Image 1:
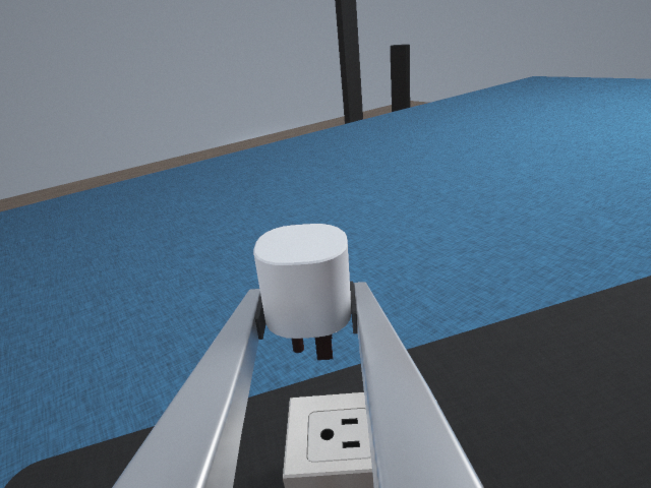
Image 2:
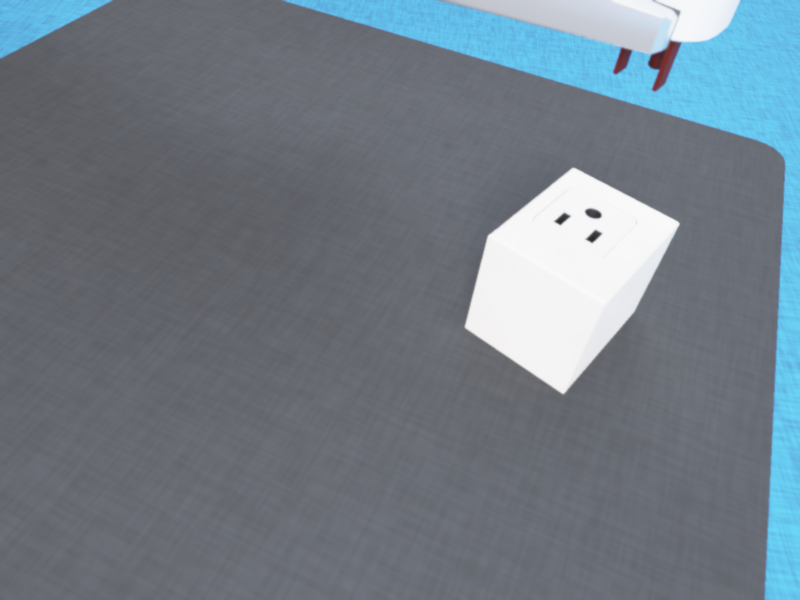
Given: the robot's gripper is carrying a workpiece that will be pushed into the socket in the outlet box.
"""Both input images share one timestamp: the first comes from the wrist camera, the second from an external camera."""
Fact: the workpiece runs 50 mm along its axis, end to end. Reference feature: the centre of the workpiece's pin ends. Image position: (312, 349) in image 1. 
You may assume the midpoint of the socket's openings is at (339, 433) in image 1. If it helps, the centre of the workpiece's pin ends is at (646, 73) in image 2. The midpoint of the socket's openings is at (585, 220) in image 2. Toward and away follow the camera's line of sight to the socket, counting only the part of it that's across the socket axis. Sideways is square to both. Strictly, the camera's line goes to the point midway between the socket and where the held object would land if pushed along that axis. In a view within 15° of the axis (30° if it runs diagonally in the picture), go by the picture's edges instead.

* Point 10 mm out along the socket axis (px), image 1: (337, 418)
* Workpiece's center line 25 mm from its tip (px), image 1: (307, 299)
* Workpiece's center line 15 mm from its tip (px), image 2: (664, 25)
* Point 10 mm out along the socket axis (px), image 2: (594, 198)
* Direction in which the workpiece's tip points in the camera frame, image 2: [-0.07, 0.67, 0.74]
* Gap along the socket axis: 53.3 mm
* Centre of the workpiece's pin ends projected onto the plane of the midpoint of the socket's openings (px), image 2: (592, 211)
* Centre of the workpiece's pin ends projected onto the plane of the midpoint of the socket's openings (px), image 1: (325, 435)
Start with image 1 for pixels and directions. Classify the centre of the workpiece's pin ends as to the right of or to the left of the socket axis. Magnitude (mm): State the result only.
Left, 6.5 mm
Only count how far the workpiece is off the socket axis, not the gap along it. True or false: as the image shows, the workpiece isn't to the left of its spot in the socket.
False
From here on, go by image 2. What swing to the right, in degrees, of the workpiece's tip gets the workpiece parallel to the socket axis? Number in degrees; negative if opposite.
-1
